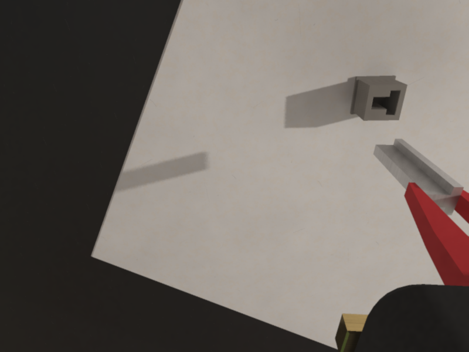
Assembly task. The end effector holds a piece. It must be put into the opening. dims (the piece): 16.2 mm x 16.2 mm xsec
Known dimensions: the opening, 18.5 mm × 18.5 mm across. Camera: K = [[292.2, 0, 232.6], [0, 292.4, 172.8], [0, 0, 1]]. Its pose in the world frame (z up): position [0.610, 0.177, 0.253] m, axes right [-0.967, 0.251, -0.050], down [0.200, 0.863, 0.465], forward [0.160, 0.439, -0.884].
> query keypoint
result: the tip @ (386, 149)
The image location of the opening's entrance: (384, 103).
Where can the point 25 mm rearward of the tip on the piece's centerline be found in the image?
(403, 165)
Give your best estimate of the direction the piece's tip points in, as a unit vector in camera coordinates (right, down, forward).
[0.05, -0.46, 0.88]
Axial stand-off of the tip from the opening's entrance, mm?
36.6 mm
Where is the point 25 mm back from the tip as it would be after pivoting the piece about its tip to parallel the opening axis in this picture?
(403, 165)
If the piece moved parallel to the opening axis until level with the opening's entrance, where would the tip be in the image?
(367, 131)
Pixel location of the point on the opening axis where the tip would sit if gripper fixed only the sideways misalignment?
(408, 117)
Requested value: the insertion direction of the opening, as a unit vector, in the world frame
[0.00, 0.00, -1.00]
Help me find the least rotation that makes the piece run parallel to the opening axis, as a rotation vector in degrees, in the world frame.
[0, 0, 0]
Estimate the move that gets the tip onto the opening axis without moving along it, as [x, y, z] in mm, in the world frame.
[-13.6, -19.7, 0.0]
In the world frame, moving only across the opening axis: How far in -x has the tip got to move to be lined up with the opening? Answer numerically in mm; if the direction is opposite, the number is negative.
13.6
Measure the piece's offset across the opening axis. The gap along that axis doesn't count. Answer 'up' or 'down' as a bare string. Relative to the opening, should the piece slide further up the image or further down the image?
up
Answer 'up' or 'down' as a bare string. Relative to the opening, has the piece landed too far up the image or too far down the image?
down
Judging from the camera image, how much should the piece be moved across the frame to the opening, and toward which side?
8.2 mm toward the right
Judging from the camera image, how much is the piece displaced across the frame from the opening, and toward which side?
8.2 mm toward the left
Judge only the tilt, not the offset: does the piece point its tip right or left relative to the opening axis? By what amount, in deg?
0°
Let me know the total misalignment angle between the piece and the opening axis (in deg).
0
